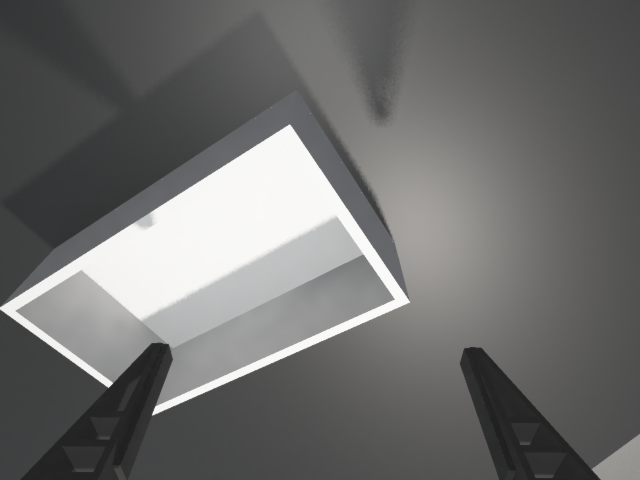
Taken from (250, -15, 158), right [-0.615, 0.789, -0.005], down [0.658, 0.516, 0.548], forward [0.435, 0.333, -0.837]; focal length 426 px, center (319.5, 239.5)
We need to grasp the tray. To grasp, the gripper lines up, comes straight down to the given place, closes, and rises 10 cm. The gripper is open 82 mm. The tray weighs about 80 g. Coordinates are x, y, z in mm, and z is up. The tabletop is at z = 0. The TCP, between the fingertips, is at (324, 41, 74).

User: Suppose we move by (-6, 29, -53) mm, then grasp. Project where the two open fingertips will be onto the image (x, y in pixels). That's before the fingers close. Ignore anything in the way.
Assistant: (281, 272) and (484, 275)

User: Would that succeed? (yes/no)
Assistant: yes

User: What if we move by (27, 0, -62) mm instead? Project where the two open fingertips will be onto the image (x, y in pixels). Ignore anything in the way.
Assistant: (185, 274) and (375, 277)

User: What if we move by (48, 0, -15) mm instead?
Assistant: (122, 391) and (348, 394)

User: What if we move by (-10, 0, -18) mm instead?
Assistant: (204, 288) and (470, 292)

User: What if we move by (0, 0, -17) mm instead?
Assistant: (188, 310) and (447, 314)
